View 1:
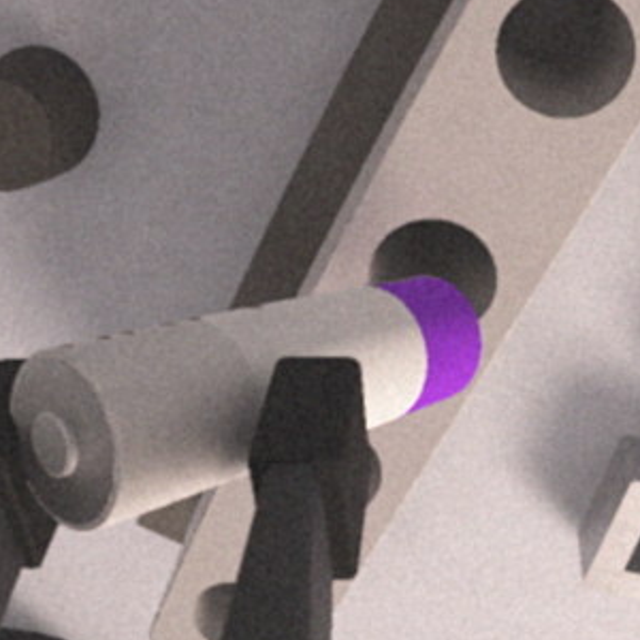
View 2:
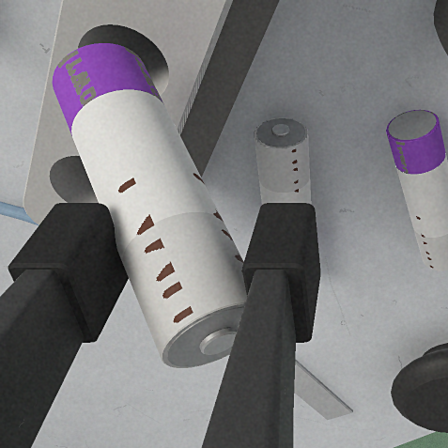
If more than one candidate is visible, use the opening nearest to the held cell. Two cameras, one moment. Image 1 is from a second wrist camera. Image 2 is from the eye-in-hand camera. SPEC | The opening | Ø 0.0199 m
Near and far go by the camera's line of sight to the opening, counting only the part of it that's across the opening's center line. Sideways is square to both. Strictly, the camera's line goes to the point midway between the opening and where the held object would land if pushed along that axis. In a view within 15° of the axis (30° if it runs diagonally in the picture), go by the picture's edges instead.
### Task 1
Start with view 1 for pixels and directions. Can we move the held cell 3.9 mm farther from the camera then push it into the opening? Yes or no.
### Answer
No. That move goes the wrong way. Swing the held cell's back end 32° right and 12° farther from the camera, pivoting on its tip. Shift the held cell 3.9 mm closer to the camera. Then push it straight in.
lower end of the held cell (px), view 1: (428, 338)
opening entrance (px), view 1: (432, 279)
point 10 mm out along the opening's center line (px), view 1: (428, 306)
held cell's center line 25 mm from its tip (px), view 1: (318, 368)
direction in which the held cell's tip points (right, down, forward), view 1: [0.50, -0.19, 0.85]
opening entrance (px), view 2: (123, 66)
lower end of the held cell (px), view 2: (100, 78)
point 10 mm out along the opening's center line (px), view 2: (109, 89)
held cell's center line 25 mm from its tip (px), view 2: (139, 163)
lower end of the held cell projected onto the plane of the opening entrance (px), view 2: (119, 49)
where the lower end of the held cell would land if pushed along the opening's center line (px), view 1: (432, 303)

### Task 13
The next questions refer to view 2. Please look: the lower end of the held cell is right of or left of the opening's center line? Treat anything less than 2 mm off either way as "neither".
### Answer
left
